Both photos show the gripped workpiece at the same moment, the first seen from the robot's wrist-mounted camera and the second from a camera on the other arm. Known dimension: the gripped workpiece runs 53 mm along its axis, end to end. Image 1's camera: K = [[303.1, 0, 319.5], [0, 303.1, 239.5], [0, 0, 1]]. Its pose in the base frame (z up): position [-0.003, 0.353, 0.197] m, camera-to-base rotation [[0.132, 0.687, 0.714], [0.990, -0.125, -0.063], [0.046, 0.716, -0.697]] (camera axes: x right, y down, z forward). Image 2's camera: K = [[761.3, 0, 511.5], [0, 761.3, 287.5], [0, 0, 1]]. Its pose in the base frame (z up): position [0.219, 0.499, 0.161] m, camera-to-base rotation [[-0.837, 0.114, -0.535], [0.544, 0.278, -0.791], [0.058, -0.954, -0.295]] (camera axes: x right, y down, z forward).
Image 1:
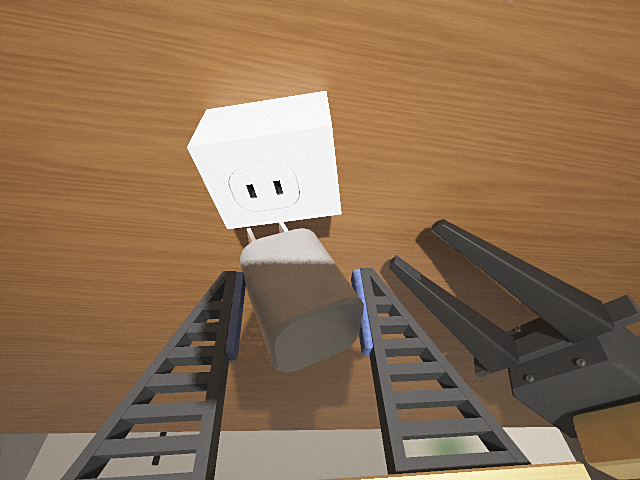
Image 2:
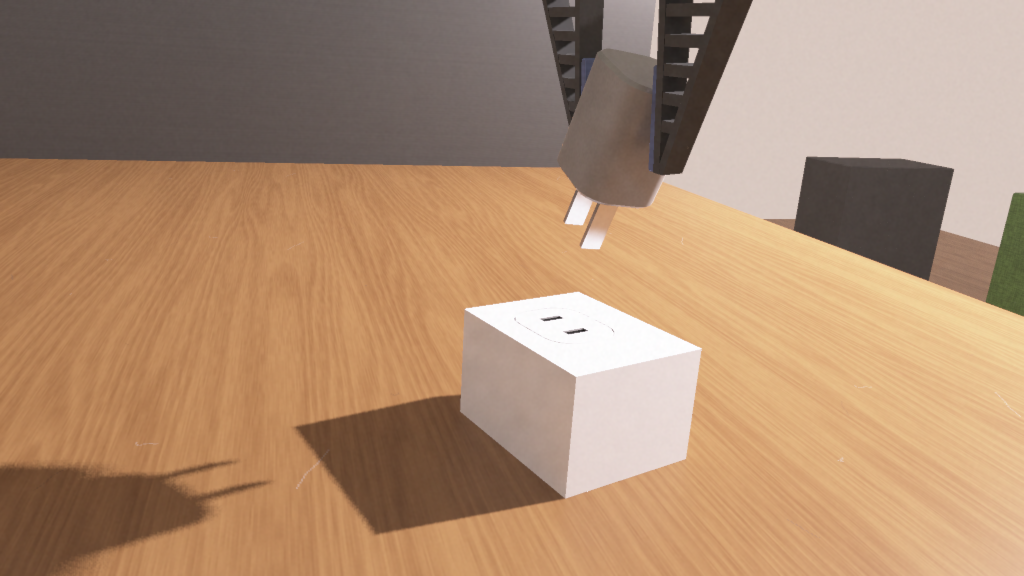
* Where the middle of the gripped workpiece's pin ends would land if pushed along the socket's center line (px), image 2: (572,326)
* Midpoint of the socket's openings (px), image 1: (264,189)
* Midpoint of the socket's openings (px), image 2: (563,324)
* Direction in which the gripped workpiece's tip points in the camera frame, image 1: [-0.41, -0.58, 0.70]
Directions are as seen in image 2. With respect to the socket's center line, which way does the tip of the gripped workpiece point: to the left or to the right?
Left
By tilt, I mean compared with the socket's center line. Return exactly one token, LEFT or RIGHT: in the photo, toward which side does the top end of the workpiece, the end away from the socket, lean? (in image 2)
RIGHT
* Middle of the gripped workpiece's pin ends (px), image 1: (265,230)
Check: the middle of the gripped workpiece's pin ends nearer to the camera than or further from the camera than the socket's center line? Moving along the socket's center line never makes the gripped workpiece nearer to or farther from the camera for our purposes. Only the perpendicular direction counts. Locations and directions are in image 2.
Nearer
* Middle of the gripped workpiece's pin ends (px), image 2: (580,235)
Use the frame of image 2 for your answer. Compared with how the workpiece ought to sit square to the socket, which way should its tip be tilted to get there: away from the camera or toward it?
Toward it
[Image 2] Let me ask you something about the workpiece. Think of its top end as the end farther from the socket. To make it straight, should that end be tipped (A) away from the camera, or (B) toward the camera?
A
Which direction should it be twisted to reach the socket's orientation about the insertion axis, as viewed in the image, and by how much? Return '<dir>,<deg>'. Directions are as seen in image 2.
counterclockwise,9.9
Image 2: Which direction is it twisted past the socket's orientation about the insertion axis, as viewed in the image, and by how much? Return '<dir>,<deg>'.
clockwise,9.9
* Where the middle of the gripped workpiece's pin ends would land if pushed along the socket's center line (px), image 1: (270,186)
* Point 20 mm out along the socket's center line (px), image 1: (261,218)
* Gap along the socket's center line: 29 mm
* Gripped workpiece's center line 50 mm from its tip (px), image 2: (646,81)
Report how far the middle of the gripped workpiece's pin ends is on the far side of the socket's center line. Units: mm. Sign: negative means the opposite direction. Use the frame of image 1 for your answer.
-2
